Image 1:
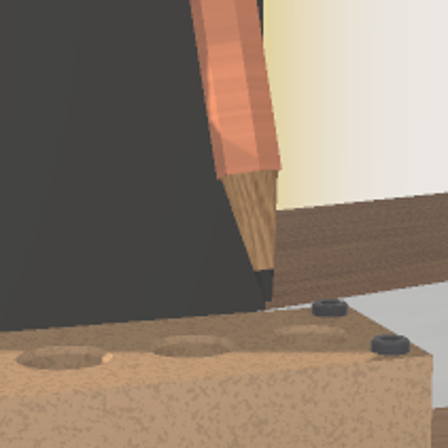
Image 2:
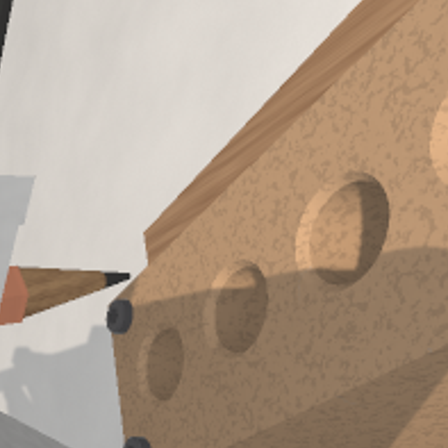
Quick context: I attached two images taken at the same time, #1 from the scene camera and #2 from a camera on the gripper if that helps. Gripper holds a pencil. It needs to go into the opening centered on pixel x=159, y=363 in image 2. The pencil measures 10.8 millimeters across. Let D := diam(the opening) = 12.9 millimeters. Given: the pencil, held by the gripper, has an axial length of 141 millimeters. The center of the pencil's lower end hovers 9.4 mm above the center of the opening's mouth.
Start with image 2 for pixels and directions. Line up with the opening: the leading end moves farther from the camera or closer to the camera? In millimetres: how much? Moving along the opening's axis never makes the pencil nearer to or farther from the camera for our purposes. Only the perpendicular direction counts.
Farther, 4.7 mm

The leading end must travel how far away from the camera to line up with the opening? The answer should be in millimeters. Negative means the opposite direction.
4.7

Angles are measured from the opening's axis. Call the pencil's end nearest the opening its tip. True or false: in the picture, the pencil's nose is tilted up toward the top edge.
True

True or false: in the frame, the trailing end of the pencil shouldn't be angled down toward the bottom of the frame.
True

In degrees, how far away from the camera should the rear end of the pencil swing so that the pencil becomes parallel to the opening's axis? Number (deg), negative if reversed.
10

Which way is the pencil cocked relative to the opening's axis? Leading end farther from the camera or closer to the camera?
Farther

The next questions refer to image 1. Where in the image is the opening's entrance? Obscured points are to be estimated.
[309, 335]

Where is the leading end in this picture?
[268, 301]

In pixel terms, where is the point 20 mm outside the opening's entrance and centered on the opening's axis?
[309, 223]

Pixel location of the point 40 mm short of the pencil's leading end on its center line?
[232, 59]

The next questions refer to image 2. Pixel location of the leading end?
[128, 276]

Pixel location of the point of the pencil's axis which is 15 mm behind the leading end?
[45, 288]

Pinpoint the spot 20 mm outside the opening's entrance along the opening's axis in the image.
[44, 355]

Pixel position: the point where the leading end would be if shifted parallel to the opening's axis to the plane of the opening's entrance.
[186, 279]

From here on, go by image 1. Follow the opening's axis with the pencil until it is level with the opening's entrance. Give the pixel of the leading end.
[269, 356]

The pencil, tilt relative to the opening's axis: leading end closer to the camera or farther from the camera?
Closer

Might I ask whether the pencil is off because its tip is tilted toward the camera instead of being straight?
Yes
